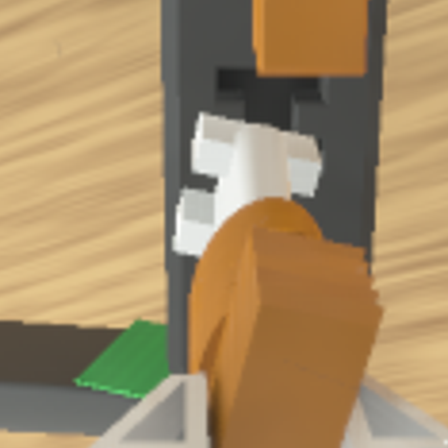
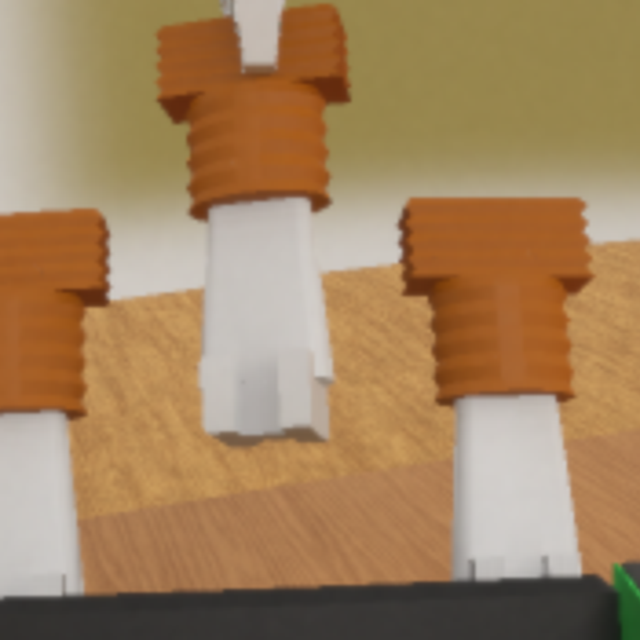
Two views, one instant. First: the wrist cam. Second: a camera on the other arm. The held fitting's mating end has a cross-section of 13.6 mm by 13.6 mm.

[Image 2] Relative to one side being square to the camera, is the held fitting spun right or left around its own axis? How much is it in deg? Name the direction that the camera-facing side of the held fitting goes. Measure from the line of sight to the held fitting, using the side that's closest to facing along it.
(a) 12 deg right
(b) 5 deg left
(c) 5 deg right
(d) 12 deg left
d

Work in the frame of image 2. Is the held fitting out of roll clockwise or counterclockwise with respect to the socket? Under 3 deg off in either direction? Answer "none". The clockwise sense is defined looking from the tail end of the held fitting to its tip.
Clockwise

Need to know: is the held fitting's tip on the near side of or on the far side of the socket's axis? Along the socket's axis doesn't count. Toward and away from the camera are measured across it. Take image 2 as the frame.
Near side

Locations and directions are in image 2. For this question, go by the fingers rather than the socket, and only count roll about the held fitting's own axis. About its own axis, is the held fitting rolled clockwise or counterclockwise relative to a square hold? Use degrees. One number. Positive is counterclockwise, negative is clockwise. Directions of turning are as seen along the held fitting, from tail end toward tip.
-13

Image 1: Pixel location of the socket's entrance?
(270, 121)

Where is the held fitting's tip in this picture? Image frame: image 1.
(243, 177)

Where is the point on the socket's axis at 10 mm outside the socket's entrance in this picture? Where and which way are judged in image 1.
(275, 145)

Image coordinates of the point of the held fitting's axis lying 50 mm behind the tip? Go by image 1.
(271, 398)

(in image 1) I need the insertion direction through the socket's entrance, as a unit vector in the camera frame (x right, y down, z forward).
[-0.03, -0.41, 0.91]

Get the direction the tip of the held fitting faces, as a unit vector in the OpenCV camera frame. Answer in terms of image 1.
[-0.03, -0.41, 0.91]

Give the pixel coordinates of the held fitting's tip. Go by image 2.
(268, 437)

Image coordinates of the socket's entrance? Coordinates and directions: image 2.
(268, 592)

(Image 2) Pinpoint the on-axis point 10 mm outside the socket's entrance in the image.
(265, 515)

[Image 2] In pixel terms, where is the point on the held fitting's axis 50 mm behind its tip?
(254, 79)

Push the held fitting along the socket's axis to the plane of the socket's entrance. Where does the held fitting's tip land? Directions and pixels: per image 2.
(274, 590)

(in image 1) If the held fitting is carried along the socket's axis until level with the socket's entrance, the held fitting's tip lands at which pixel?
(237, 126)

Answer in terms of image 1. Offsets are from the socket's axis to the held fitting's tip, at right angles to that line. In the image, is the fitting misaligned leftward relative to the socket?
Yes
